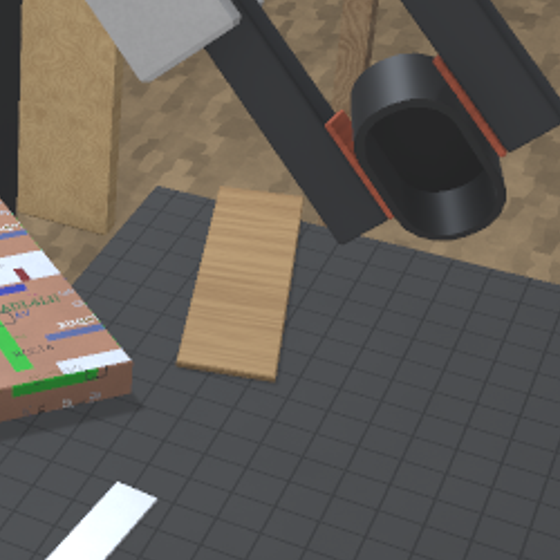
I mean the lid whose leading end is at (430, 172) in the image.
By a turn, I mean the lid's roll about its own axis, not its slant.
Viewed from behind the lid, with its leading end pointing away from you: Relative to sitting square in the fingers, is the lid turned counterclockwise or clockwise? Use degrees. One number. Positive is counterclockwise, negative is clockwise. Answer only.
8

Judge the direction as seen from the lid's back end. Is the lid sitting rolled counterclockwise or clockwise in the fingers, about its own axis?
counterclockwise
